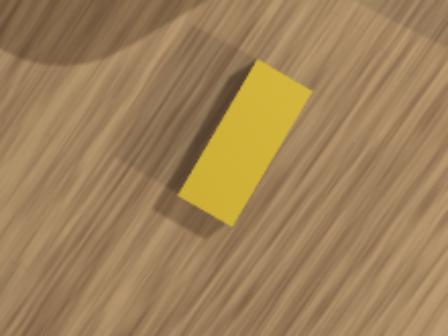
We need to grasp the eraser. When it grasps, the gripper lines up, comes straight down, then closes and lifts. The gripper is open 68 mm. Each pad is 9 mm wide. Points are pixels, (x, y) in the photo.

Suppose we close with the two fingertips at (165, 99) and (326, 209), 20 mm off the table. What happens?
The fingers miss it, and close on air.
